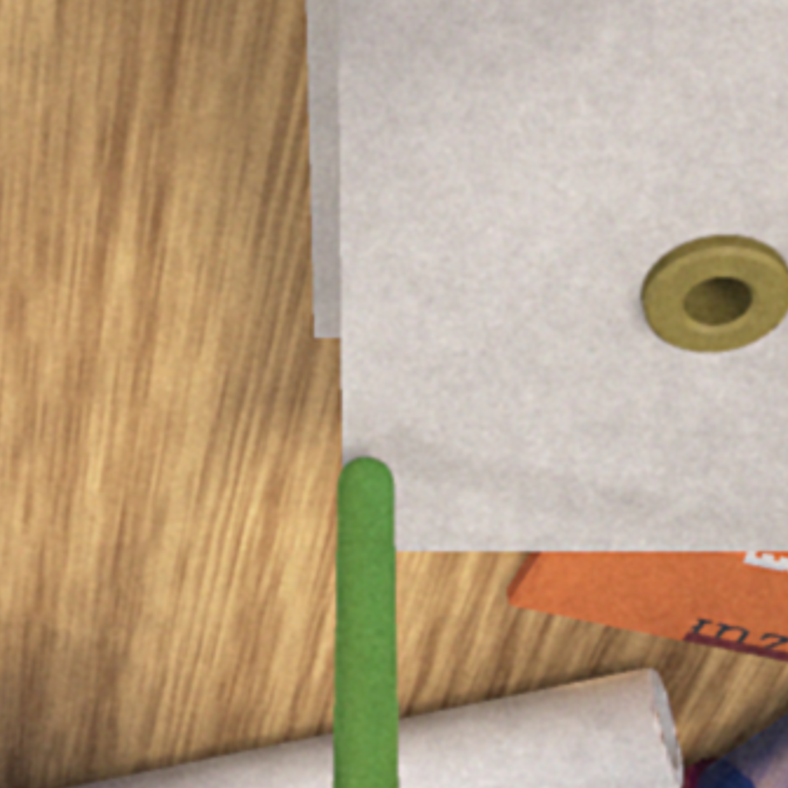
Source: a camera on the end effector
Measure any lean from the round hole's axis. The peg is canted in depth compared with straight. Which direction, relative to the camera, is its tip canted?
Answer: Away from the camera
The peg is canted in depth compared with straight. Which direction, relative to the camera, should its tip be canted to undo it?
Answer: Toward the camera
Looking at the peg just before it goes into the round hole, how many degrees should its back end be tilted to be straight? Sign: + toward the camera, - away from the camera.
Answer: -1.9°
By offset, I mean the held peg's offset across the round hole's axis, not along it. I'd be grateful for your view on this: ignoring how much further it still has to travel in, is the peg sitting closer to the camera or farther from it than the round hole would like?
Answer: farther
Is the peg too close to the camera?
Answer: No.
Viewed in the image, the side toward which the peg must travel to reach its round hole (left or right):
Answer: Right
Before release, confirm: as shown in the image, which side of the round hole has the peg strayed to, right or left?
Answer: Left
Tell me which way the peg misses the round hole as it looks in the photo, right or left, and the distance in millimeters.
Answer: Left, 25.1 millimeters
